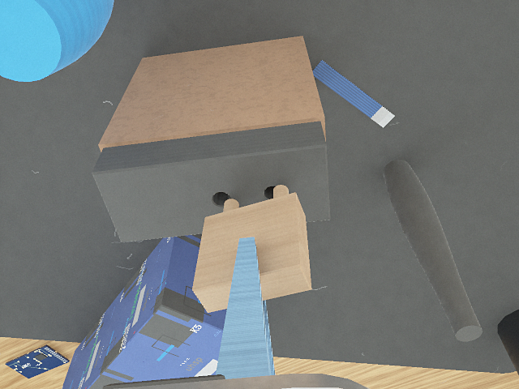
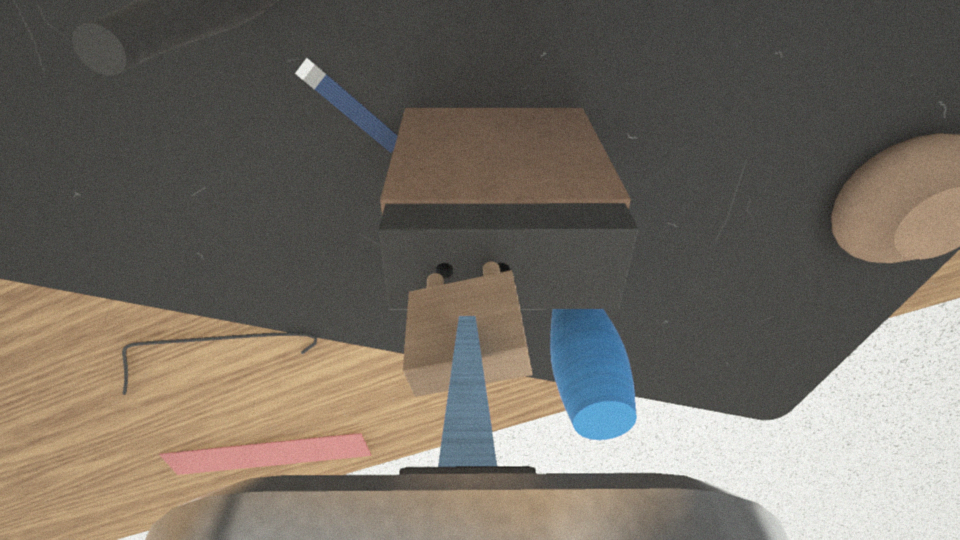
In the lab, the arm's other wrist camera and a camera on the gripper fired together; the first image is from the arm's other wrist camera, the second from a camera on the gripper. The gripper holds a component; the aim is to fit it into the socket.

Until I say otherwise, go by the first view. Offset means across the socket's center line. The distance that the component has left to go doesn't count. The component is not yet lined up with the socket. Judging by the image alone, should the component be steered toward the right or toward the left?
Toward the left
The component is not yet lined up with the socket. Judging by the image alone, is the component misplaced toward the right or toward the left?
Toward the right
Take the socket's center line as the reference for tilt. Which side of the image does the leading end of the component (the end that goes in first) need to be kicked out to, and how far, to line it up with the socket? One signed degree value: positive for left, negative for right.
2°
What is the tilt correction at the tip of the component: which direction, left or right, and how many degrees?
Left, 2°
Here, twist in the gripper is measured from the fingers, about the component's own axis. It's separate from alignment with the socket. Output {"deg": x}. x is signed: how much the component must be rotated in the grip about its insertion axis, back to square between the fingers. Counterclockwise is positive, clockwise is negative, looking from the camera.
{"deg": -13}
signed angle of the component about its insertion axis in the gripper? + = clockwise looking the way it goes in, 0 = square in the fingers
-13°
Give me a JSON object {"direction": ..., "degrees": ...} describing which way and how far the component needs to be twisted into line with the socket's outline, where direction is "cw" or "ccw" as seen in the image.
{"direction": "cw", "degrees": 13}
